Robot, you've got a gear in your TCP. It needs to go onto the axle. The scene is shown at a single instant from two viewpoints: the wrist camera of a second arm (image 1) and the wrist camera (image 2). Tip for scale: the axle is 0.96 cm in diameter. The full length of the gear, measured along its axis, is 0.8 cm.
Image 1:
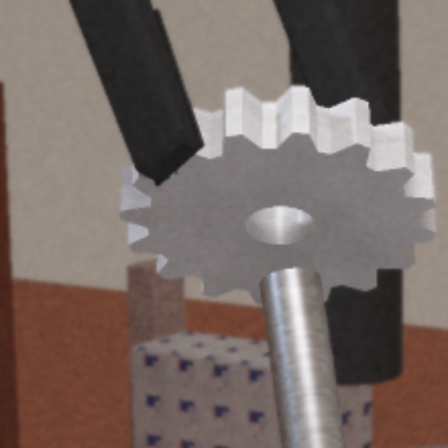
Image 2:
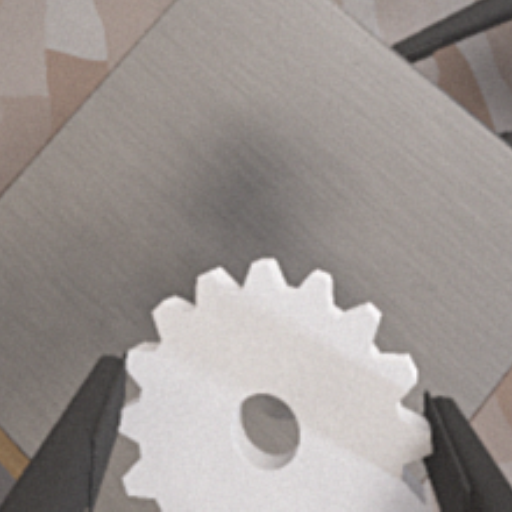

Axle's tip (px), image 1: [290, 281]
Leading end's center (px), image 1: [280, 226]
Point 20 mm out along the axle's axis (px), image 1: [273, 167]
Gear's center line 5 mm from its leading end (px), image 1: [280, 200]
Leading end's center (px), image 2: [273, 418]
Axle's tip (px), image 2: [282, 391]
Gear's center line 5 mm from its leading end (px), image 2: [268, 426]
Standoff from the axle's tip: 10.8 mm
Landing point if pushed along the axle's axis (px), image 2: [271, 401]
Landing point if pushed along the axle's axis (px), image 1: [289, 287]

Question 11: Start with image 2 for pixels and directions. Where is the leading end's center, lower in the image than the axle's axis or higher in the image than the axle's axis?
Lower

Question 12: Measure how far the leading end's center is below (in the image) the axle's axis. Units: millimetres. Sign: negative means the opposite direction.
1.7

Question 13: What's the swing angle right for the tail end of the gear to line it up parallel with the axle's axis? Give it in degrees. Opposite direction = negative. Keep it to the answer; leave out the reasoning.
10

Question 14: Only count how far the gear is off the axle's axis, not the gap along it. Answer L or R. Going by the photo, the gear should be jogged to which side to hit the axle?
R

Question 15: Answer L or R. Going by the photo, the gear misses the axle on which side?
L

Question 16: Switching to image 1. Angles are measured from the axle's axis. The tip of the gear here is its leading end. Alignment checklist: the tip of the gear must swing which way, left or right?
right

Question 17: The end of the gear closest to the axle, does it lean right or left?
It leans left.

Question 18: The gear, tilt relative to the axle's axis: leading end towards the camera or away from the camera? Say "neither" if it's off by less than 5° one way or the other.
Towards
